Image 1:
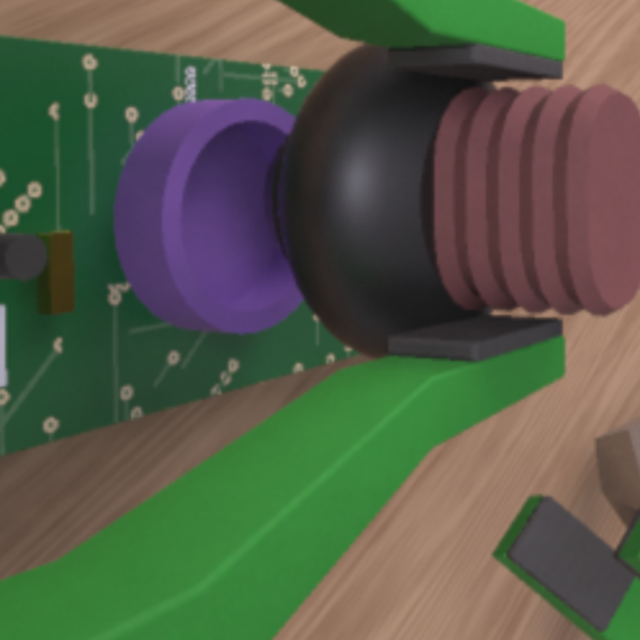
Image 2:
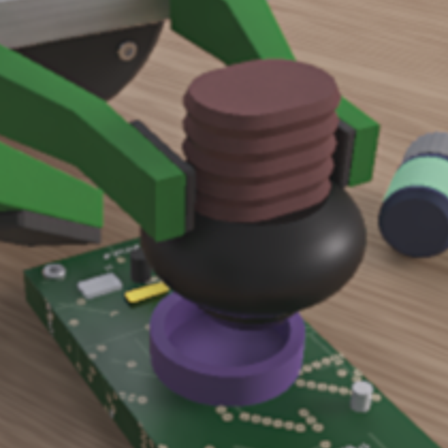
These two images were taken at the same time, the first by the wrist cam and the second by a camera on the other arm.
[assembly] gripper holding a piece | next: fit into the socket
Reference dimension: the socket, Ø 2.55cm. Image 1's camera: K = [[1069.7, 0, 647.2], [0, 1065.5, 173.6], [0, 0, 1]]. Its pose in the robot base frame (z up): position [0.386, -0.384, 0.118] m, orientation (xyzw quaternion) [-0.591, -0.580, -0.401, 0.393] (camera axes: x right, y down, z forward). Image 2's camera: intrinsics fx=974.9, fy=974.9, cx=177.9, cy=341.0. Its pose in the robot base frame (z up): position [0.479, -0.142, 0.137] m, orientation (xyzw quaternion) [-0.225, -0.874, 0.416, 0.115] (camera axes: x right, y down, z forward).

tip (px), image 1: (311,197)
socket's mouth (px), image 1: (254,215)
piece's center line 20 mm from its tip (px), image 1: (440,198)
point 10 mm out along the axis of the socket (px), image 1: (315,216)
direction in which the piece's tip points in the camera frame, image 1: [-0.93, 0.00, 0.37]
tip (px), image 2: (247,302)
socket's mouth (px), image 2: (227,325)
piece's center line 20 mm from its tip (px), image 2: (253,214)
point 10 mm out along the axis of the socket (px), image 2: (229,285)
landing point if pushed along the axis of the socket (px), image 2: (245,330)
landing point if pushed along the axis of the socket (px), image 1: (269,196)
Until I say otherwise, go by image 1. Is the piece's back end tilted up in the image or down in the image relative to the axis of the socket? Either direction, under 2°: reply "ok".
ok
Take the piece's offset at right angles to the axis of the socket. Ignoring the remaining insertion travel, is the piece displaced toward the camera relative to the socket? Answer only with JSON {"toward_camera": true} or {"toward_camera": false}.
{"toward_camera": false}
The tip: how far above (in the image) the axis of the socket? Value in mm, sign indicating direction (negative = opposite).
2.6
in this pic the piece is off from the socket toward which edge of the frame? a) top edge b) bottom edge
a
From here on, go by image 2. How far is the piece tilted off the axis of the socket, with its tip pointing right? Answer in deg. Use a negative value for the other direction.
0
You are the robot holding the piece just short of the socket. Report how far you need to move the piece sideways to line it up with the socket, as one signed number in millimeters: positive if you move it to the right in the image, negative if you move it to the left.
-3.7 mm
